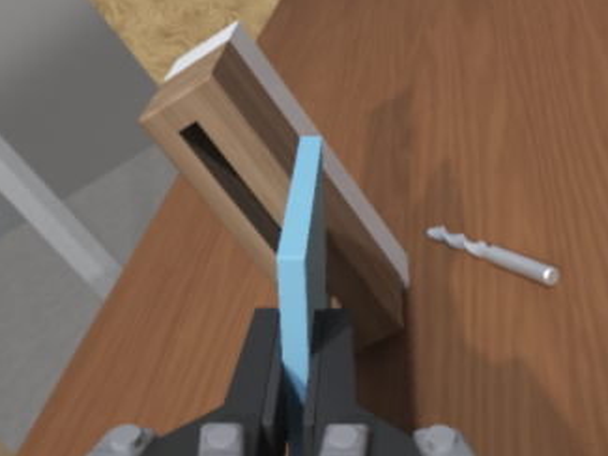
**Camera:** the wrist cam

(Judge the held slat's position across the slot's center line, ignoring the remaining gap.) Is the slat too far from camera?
Yes
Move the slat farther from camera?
No
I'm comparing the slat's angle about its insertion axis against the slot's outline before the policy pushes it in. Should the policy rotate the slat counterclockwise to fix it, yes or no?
Yes.
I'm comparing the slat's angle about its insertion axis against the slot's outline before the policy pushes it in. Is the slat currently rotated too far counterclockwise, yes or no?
No.
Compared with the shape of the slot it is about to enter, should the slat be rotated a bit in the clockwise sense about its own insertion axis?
No
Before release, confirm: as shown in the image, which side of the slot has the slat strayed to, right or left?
Right
